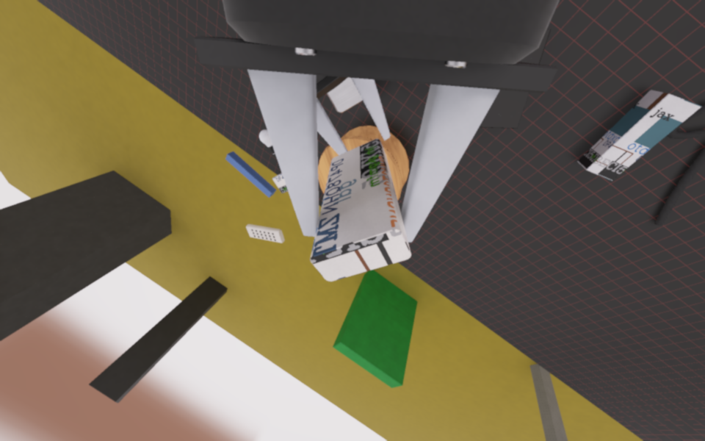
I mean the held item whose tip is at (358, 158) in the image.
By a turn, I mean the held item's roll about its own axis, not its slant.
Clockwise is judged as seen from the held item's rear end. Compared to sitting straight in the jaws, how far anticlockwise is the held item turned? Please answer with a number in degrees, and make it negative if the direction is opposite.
29
